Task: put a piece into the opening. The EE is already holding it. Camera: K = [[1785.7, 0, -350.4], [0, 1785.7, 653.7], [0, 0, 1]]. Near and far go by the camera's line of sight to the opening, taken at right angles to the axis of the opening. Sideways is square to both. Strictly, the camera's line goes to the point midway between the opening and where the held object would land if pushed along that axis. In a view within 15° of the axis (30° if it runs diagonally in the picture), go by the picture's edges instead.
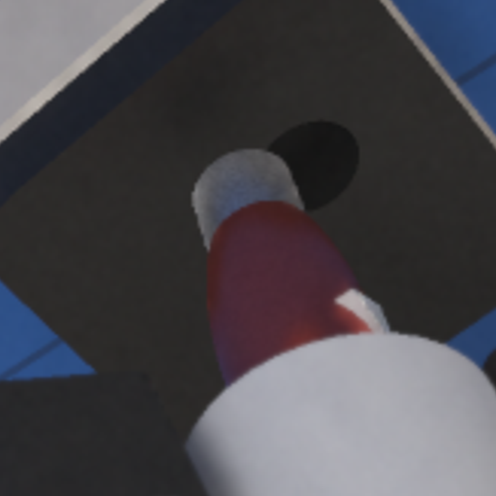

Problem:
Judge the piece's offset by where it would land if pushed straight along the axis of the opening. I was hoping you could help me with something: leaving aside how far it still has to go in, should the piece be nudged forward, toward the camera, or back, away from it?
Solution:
back
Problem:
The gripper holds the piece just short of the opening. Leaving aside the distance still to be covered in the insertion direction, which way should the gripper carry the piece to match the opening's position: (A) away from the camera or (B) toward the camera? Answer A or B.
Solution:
A
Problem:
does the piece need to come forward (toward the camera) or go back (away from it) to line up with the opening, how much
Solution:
back, 5.8 mm
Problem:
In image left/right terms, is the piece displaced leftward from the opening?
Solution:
Yes
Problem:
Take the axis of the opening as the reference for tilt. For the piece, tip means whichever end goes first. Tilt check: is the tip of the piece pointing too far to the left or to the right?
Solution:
right
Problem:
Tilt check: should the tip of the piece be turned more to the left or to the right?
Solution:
left
